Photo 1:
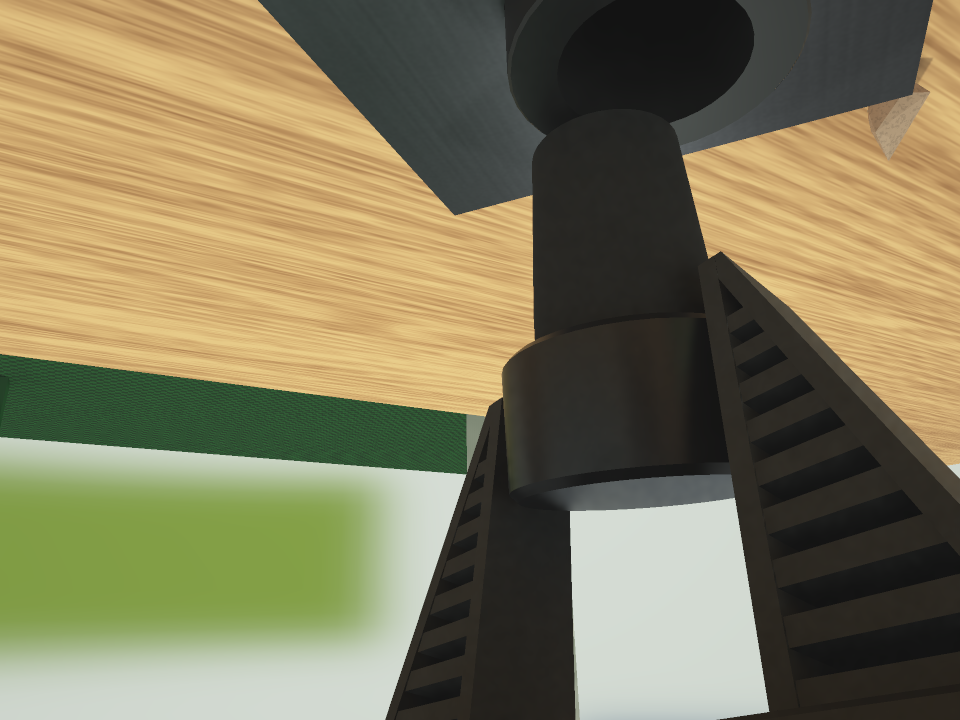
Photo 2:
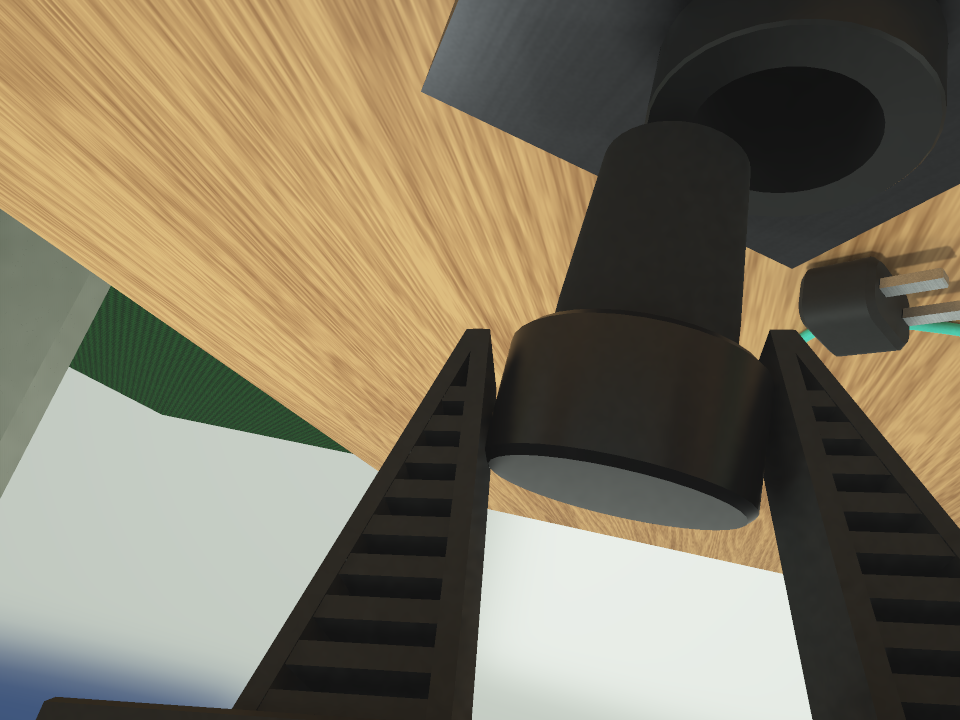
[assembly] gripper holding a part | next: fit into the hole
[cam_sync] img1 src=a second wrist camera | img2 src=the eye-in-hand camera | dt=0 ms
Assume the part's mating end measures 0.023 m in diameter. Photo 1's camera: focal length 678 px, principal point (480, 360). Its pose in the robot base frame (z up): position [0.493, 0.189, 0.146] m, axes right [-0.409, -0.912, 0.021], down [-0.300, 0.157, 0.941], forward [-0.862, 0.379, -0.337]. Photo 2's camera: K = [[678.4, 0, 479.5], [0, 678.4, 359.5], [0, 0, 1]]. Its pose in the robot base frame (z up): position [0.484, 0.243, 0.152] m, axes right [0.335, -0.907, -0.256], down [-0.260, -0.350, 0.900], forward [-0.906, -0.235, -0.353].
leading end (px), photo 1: (603, 156)
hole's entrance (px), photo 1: (652, 65)
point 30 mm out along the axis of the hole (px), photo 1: (682, 286)
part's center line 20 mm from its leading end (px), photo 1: (620, 288)
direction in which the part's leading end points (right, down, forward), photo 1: [-0.05, -0.95, 0.32]
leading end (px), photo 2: (674, 170)
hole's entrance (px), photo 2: (781, 136)
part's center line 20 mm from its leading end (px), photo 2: (650, 296)
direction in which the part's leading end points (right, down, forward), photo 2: [0.25, -0.91, 0.32]
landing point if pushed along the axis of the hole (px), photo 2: (678, 149)
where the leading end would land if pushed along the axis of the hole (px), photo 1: (601, 134)

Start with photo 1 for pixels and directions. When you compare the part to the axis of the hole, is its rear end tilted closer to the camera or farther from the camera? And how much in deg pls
1.6° farther

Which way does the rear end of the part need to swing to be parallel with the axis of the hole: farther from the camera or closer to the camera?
closer

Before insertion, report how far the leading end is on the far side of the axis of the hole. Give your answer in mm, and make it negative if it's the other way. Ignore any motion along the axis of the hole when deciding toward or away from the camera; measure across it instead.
11.3

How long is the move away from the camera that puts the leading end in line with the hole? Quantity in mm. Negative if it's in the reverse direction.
-11.3

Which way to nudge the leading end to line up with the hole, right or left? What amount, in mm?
7.5 mm right

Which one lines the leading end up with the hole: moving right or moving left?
right

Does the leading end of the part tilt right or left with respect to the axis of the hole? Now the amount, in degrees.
1.3° left

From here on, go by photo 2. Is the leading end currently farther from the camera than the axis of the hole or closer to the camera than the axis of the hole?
farther

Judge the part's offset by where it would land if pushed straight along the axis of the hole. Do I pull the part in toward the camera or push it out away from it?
Pull it in toward the camera, 3.5 mm.
